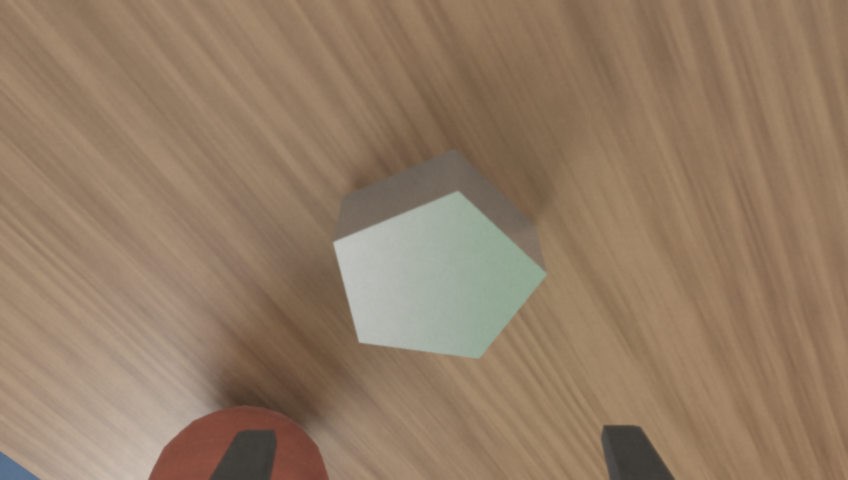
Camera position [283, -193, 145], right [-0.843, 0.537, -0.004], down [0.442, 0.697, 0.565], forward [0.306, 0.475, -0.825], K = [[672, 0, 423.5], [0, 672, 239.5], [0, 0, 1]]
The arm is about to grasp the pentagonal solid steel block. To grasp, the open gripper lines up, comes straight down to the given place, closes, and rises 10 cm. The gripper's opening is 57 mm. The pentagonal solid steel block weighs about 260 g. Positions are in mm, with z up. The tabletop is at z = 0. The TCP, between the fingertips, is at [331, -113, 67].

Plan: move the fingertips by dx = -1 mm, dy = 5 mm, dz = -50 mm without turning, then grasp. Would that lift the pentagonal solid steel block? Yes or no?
Yes
